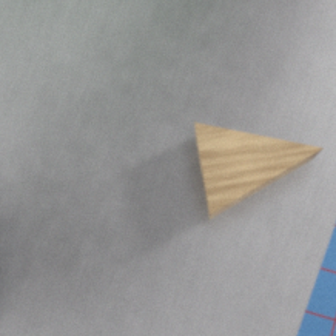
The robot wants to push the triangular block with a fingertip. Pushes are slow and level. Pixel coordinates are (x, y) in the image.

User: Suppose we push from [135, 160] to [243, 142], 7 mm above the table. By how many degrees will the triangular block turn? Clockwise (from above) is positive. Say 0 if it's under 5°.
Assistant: 52
